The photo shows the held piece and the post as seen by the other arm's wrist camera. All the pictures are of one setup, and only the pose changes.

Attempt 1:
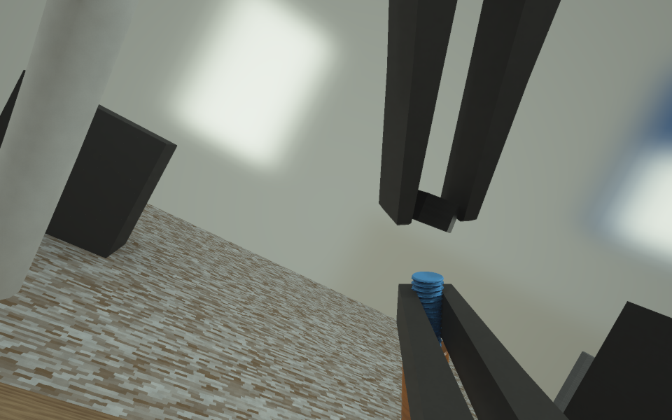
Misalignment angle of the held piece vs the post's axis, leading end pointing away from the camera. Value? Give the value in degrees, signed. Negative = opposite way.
-9
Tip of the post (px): (427, 275)
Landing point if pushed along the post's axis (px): (421, 275)

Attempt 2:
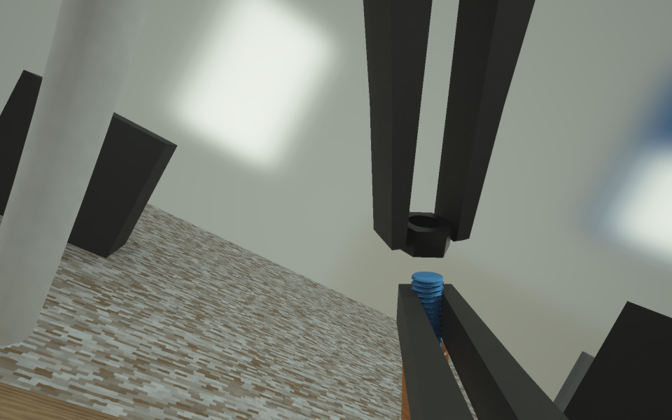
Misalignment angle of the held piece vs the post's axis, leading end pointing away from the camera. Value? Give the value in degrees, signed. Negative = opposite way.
12
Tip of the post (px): (427, 275)
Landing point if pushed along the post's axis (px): (420, 271)

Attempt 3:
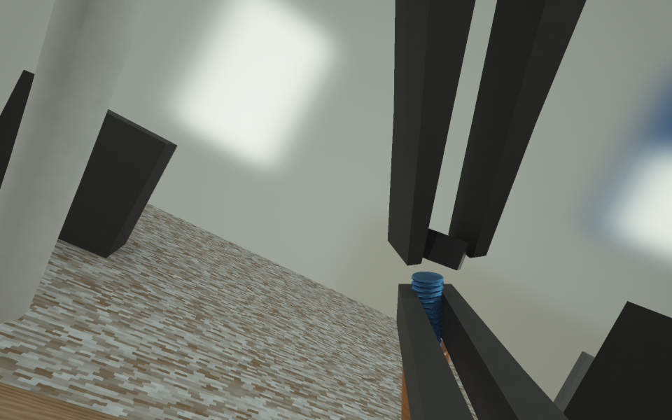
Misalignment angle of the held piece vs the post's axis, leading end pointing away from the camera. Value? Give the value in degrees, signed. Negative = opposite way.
-12
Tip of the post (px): (427, 275)
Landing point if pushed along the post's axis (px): (432, 277)

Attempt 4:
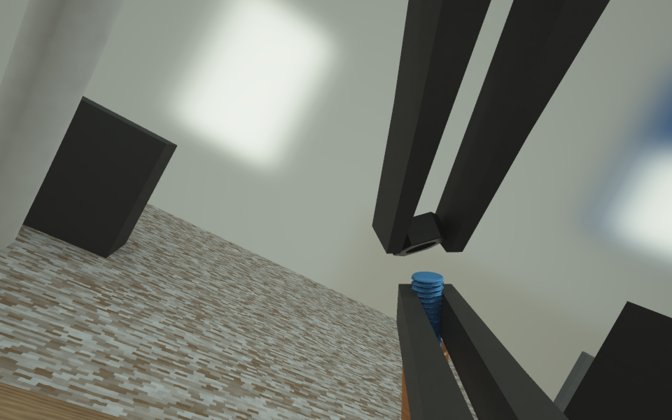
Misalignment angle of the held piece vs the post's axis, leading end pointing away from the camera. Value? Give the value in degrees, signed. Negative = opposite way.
-22
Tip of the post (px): (427, 275)
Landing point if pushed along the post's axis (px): (420, 272)
